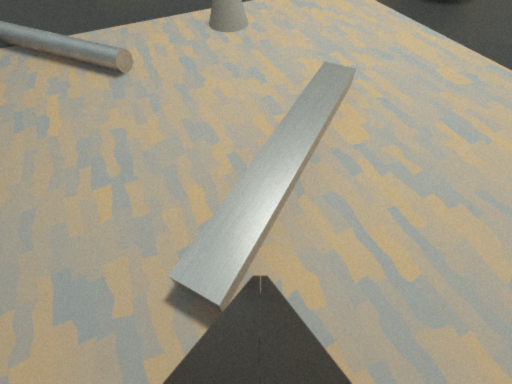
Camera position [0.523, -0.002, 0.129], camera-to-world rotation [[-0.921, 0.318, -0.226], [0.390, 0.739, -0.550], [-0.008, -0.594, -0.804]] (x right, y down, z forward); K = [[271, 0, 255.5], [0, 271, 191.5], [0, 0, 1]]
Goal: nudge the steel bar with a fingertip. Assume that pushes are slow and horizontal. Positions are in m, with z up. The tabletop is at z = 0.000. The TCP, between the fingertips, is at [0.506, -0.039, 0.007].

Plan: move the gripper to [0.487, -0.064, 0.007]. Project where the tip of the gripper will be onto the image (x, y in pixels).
[274, 221]

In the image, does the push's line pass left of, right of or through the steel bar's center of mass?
Through it

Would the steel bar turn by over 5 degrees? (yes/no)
no

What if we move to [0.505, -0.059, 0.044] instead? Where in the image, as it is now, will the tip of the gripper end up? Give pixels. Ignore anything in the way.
[242, 198]
